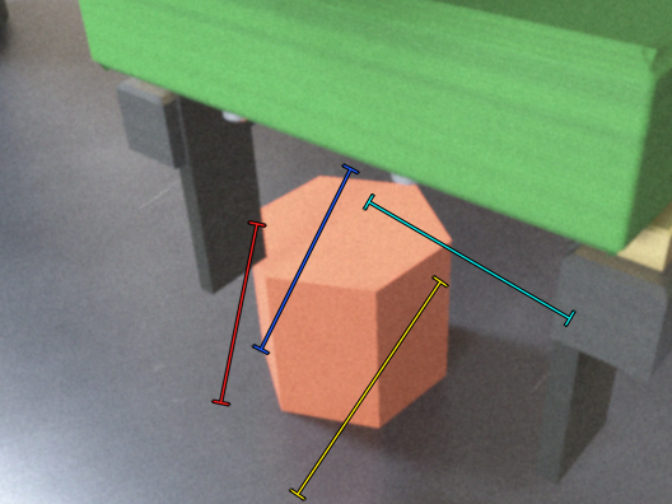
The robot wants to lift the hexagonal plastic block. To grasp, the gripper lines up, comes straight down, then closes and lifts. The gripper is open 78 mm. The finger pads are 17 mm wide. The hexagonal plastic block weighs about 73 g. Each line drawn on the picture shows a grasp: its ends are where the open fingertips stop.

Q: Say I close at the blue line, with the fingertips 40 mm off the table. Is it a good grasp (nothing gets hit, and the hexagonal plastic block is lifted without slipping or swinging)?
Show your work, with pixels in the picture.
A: Open fingertips: [260, 349] and [350, 169]
Way in: clear.
The fingers overlap it by 5 mm from their tips.
Width at the pads: 45 mm
Once gripped, the pads press on it head-on.
Weight: about 73 g
Center of mass: [348, 298], 8 mm horizontally from the middle of where it's gripped
The pads can hold that.
Answer: Yes.
